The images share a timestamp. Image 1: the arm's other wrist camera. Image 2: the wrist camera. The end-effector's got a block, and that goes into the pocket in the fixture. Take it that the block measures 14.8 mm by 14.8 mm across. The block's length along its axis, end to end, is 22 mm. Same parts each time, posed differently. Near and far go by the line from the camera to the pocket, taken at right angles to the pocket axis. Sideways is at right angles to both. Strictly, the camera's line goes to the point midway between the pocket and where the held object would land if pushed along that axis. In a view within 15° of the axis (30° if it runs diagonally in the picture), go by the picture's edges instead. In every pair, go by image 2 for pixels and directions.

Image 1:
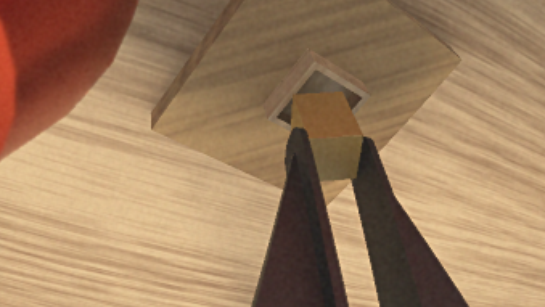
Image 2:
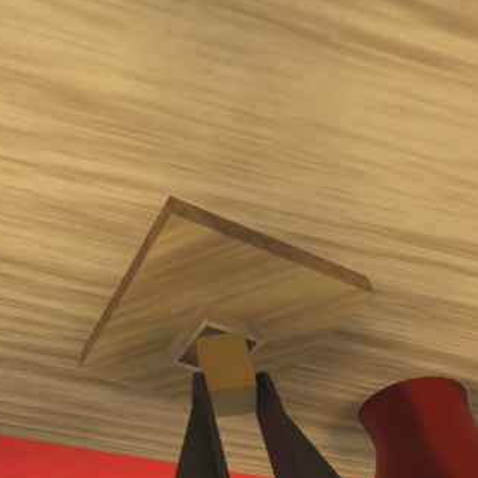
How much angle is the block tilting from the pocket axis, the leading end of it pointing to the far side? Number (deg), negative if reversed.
-1
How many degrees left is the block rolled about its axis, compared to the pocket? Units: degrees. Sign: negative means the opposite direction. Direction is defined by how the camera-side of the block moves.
+35
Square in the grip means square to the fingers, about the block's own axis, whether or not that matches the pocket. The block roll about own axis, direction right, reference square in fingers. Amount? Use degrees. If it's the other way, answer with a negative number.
-13
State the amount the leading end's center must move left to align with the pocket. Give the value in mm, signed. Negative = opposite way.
+1.3
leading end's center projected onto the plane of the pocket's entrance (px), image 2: (219, 347)

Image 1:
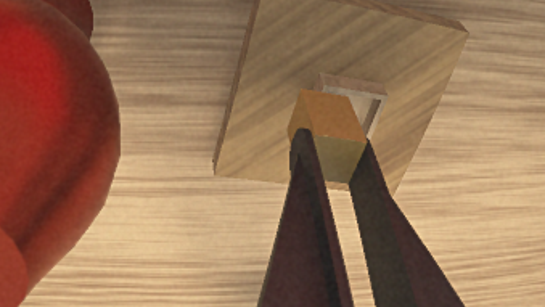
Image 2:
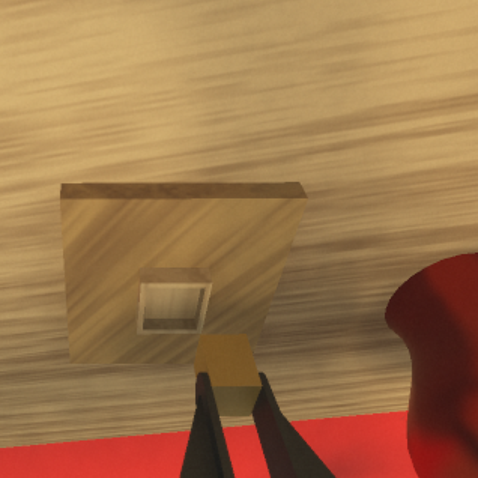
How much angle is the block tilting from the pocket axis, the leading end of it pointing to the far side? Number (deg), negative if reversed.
+1
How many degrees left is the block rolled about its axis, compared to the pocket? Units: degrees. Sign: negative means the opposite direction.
0
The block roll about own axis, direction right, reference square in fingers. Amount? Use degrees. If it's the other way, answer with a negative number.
0
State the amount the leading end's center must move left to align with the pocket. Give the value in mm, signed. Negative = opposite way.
+12.3
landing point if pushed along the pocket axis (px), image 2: (213, 326)

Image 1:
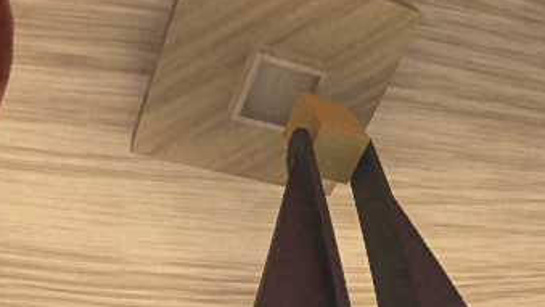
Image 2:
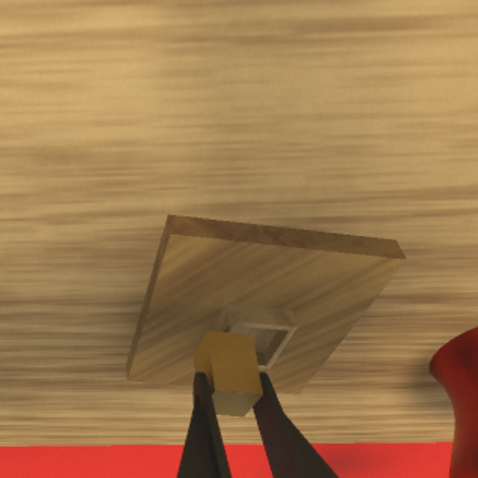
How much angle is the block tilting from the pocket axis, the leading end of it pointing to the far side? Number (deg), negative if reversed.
-4
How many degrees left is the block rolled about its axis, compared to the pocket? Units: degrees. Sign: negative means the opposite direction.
-1
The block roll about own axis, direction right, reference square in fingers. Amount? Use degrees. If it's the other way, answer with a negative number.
+8
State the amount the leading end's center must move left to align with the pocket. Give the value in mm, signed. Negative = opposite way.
-8.9
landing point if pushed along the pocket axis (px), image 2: (220, 338)

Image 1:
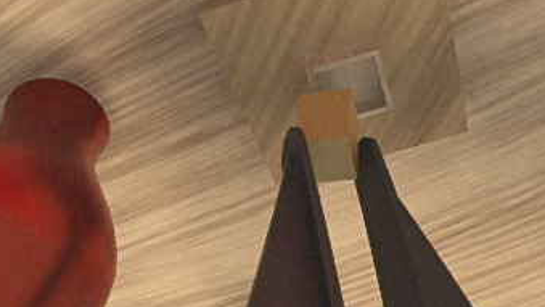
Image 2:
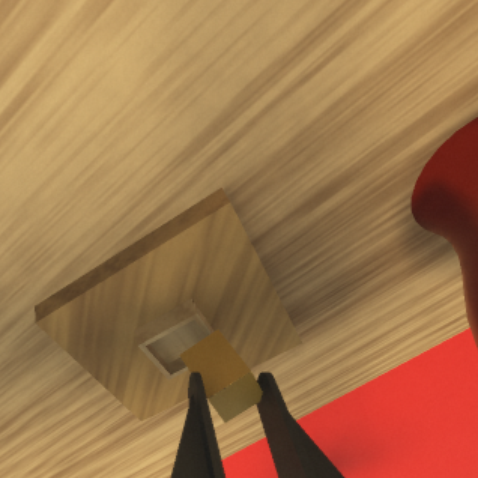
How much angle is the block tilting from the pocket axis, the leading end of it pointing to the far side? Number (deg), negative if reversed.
+2
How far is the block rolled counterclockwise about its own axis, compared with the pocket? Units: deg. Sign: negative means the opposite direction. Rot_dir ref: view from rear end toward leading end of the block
-3
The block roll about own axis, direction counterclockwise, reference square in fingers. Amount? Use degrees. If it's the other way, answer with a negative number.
+32
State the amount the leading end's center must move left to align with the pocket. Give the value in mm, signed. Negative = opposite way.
+7.2
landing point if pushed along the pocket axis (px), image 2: (201, 339)
